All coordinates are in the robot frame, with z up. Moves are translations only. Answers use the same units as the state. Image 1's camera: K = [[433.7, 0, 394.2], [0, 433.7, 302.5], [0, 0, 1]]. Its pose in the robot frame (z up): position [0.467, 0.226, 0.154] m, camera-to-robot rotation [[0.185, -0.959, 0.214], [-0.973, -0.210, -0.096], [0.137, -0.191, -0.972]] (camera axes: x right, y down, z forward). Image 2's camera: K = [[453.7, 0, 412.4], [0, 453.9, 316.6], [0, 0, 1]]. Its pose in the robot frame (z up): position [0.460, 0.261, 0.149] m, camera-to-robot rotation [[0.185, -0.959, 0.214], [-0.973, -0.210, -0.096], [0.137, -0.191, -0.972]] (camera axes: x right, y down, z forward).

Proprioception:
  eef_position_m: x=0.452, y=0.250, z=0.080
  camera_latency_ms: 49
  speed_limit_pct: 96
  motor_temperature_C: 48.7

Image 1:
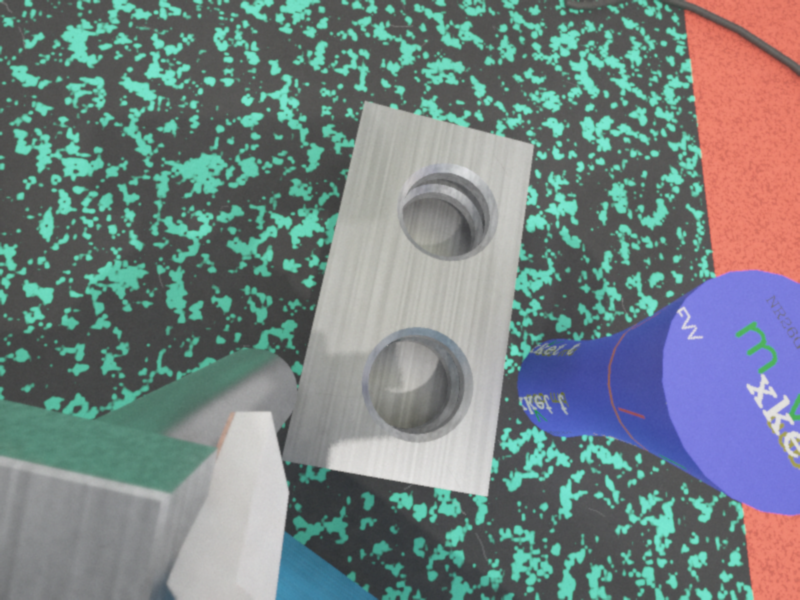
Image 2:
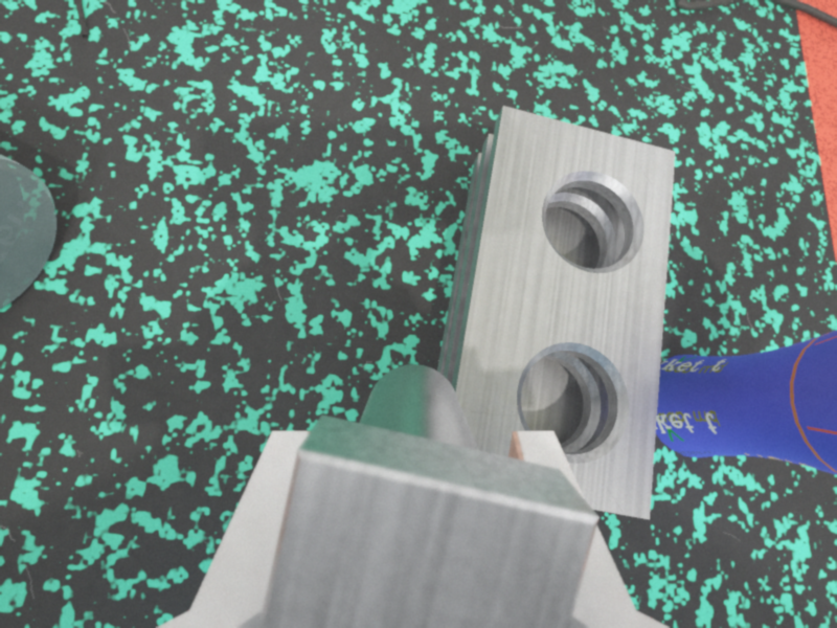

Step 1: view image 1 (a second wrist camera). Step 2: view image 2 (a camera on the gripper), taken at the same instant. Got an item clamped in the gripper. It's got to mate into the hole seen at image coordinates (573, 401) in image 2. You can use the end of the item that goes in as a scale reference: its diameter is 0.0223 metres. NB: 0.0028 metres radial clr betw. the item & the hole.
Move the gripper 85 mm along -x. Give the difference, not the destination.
x=-0.085, y=0.000, z=0.000

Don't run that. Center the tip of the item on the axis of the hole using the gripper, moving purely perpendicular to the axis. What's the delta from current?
x=0.010, y=-0.043, z=0.000
